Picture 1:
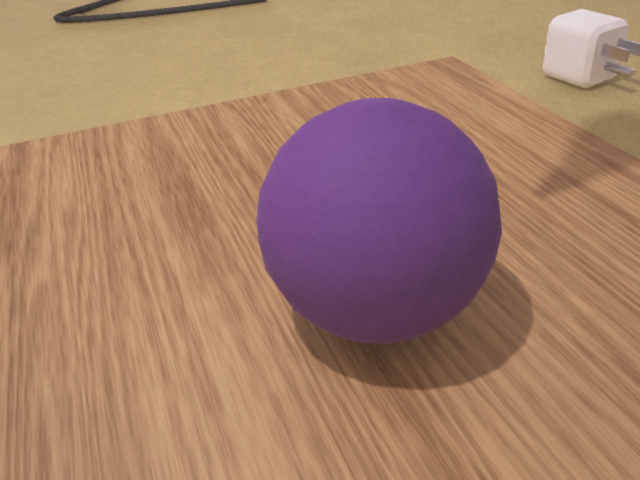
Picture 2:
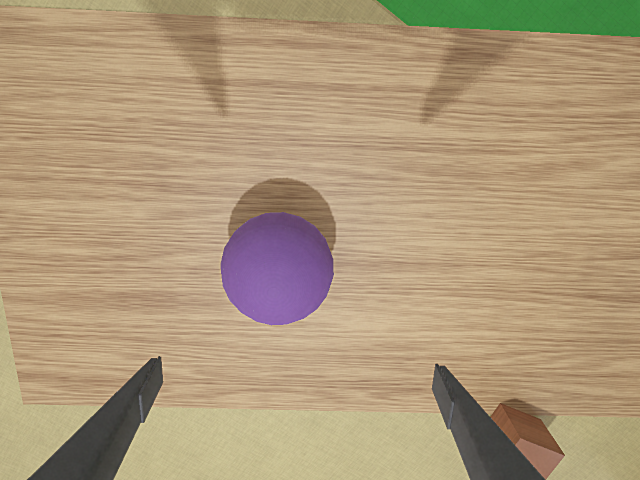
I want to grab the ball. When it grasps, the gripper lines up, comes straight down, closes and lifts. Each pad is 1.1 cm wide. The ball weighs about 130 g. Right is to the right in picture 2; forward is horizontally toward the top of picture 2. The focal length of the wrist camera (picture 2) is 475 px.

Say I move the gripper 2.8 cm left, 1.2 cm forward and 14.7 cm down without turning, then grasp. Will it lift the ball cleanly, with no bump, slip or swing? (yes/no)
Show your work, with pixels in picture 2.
Open fingertips: (183, 218) and (335, 223)
Their height above the table: 3.5 cm
Way in: clear.
The fingers overlap it by 2.7 cm from their tips.
They only catch its edge, so the first finger pushes it aside.
Answer: no
